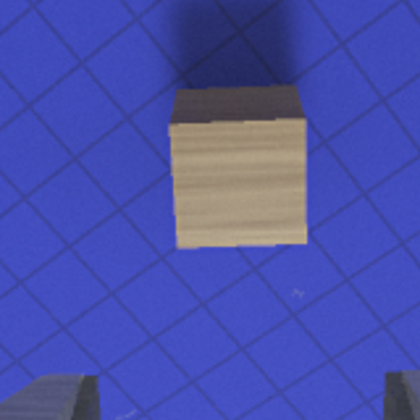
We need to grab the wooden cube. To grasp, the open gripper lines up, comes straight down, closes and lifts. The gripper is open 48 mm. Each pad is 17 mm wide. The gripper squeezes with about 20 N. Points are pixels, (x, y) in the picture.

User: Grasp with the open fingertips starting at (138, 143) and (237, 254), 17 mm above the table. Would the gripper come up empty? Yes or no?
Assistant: Yes
